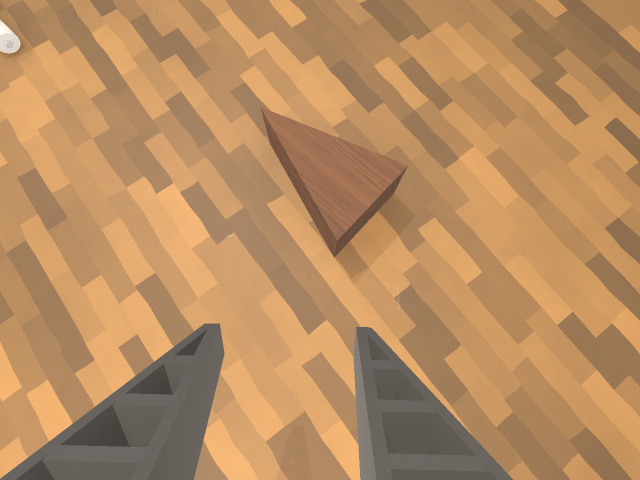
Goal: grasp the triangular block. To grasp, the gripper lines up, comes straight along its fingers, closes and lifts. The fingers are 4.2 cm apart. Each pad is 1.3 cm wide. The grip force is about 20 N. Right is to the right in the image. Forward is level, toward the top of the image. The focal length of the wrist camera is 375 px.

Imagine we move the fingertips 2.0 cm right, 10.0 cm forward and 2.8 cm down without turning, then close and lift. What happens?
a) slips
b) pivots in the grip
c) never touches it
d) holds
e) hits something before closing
c

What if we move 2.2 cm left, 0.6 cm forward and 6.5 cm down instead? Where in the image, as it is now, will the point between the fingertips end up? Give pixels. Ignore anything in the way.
(253, 327)
